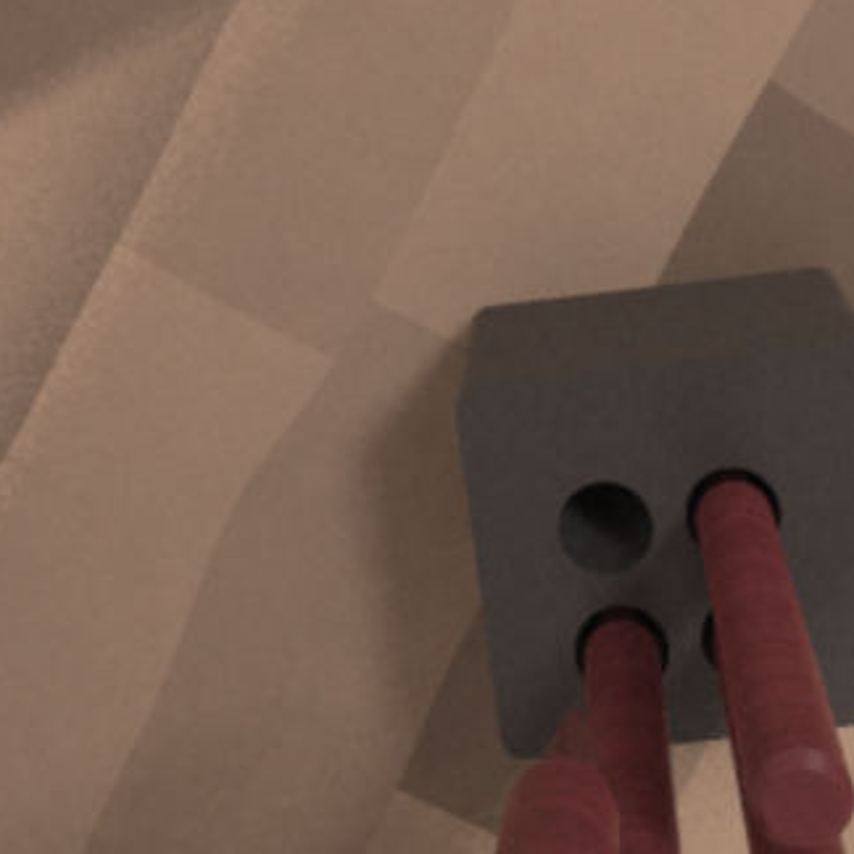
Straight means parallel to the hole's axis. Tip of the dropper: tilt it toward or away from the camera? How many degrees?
Toward, 16°
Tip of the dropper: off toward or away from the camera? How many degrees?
Away, 16°
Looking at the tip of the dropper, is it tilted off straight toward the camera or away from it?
Away
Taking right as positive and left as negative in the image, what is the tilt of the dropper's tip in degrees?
2°
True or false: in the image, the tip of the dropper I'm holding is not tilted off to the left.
True
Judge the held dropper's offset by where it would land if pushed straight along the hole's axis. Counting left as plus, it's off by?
3 mm
